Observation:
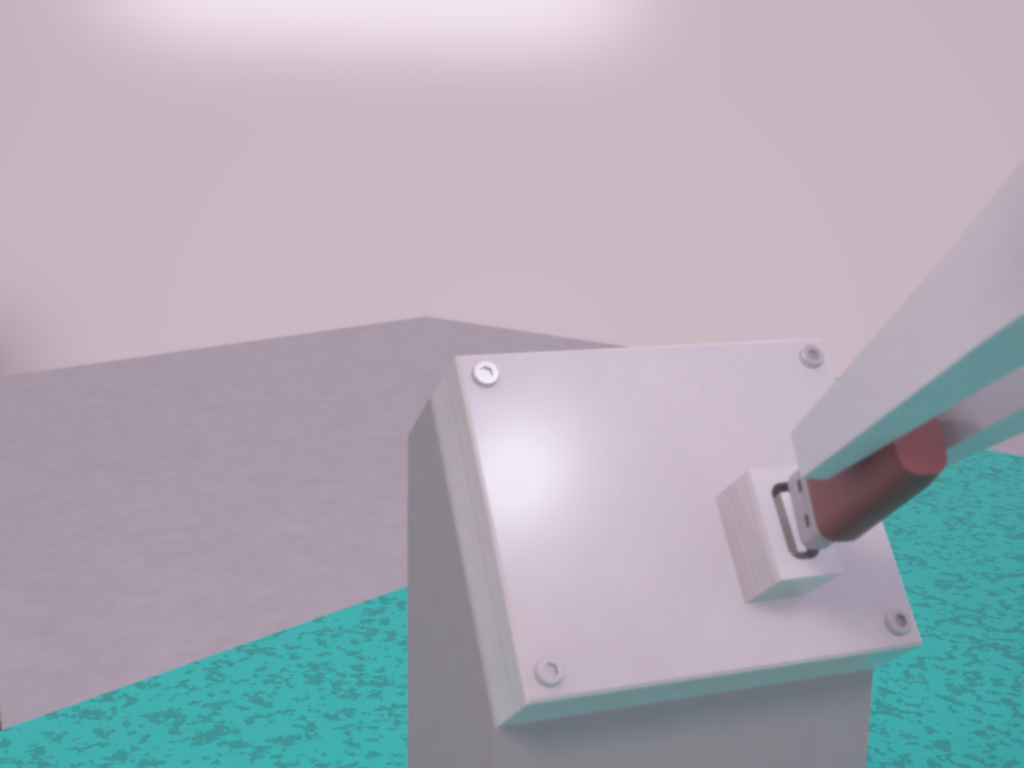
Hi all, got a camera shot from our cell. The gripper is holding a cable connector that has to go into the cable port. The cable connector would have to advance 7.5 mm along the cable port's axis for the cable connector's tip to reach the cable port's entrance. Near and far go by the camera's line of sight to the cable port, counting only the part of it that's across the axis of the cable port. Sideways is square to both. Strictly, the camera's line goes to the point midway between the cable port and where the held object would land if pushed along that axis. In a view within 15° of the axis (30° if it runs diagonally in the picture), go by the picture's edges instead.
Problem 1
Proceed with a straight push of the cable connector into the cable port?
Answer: No. Tilt the cable connector's rear end 6 deg away from the viewer, pivoting on its tip. Turn it 5 deg anticlockwise, as seen from its rear end. Shift the cable connector 1.3 mm away from the viewer. Then guide it straight in.

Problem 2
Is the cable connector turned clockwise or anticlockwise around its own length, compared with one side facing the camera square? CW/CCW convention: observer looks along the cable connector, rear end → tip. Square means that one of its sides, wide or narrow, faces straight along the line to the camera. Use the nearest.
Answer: clockwise
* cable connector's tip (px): (809, 511)
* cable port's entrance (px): (795, 520)
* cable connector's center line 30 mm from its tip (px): (873, 456)
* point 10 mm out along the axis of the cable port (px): (819, 502)
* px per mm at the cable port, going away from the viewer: 3.9
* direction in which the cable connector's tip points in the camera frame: [-0.19, 0.42, 0.89]
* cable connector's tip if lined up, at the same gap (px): (812, 507)
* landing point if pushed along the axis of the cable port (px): (791, 523)
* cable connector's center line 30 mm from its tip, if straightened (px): (888, 453)
